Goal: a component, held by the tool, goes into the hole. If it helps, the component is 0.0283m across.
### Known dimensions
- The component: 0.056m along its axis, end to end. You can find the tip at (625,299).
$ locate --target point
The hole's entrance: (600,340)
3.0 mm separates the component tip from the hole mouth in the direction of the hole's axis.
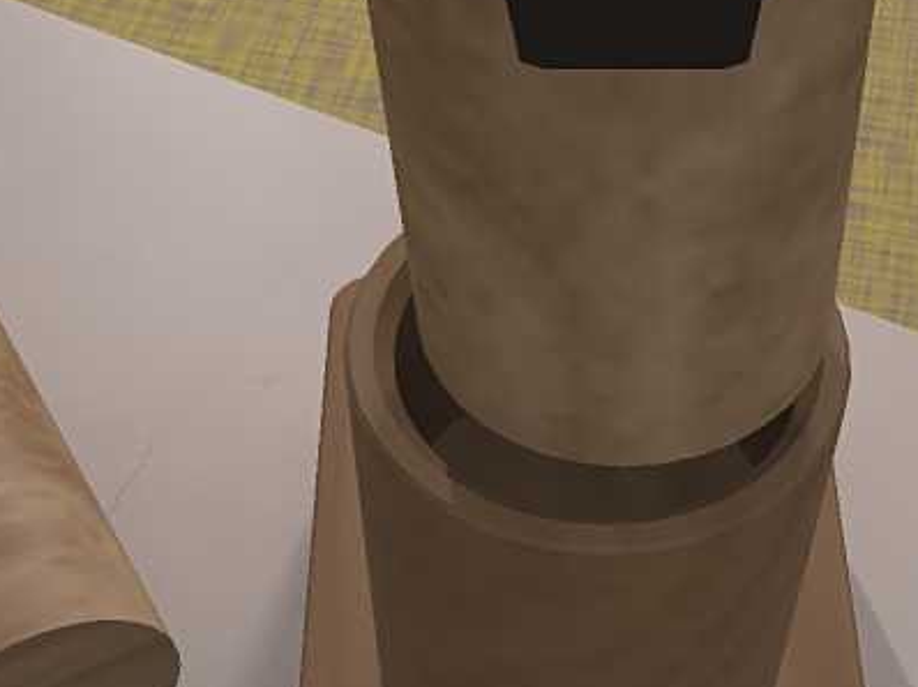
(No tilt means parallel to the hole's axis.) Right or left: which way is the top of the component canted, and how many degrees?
Left, 3 degrees

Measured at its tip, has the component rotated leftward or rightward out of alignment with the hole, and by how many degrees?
Rightward, 3°

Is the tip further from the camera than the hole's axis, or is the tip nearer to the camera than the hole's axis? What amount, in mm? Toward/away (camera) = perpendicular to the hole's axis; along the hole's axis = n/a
1.3 mm further

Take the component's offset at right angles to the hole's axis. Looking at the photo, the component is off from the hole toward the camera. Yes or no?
No

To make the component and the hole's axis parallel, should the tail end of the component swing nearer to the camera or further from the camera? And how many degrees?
1 deg further

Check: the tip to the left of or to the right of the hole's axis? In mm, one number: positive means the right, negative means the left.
1.5

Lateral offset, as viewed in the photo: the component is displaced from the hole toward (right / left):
Right

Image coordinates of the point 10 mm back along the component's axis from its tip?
(623,194)

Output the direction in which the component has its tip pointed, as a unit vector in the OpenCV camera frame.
[-0.01, 0.59, 0.81]

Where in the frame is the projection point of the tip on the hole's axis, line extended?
(602,312)

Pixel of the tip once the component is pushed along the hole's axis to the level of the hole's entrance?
(622,328)

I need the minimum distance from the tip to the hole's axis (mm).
2.0
